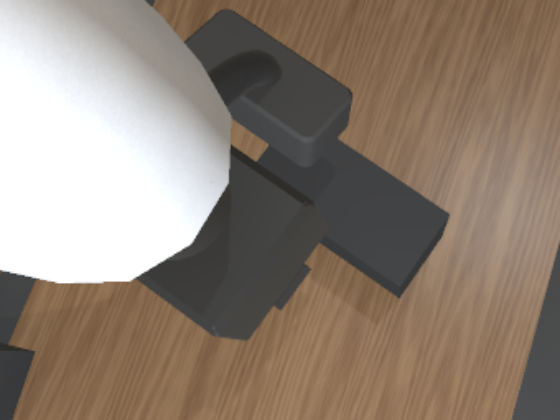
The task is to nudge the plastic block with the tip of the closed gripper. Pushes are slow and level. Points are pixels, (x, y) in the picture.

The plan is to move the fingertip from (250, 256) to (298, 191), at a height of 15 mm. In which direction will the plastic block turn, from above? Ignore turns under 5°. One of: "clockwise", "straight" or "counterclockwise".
clockwise
